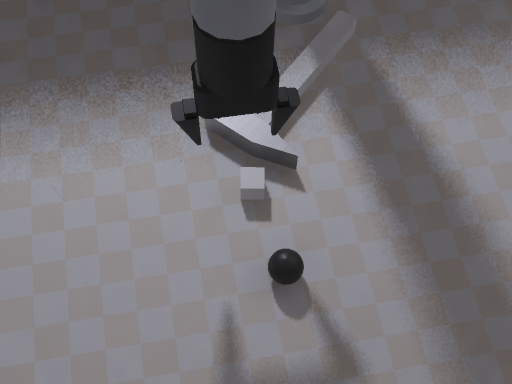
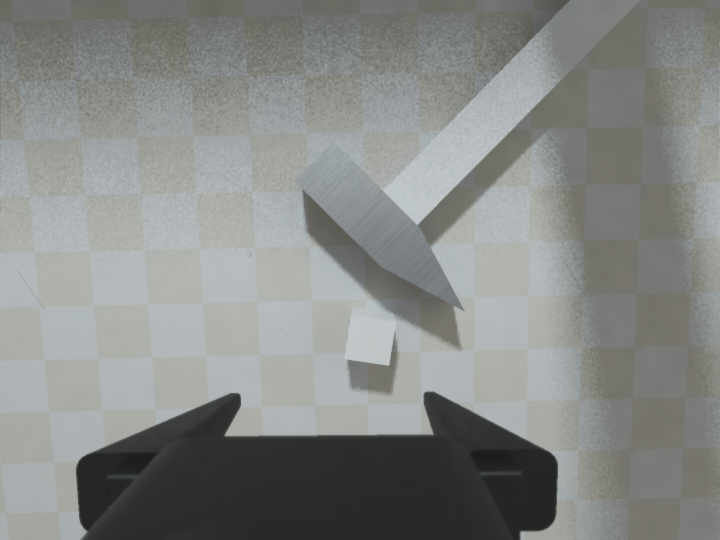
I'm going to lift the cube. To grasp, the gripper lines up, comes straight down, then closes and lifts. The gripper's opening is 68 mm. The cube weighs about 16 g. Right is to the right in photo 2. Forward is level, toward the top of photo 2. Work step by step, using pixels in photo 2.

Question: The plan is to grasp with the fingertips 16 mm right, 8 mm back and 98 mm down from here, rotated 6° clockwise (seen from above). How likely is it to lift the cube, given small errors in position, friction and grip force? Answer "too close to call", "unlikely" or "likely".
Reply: Open fingertips: [312, 342] and [423, 353]
Their height above the table: 11 mm
Way in: clear.
The fingers overlap it by 15 mm from their tips.
Width at the pads: 25 mm
Once gripped, the pads press on it head-on.
Weight: about 16 g
Center of mass: [369, 334], 9 mm horizontally from the middle of where it's gripped
The pads can hold that.
Answer: likely
